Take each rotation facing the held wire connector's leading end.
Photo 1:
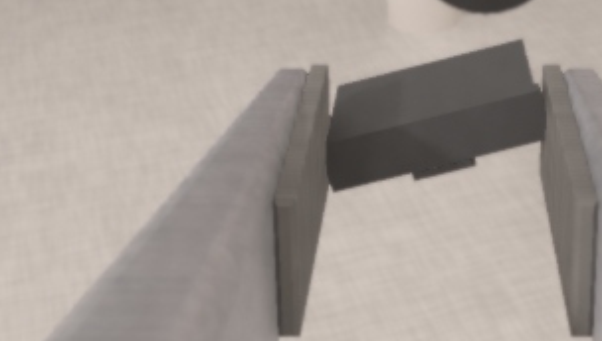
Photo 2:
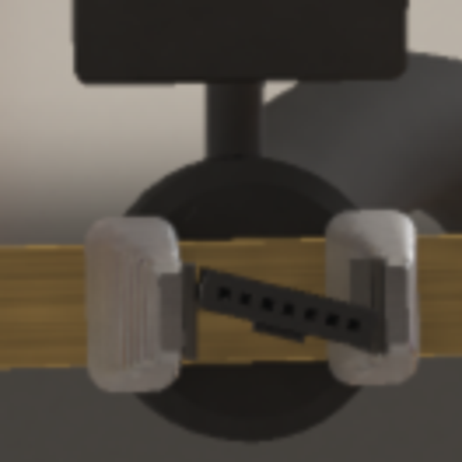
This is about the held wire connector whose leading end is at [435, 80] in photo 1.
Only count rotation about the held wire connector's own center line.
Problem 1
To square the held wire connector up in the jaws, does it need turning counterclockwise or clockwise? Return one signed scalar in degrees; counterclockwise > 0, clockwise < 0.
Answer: 15
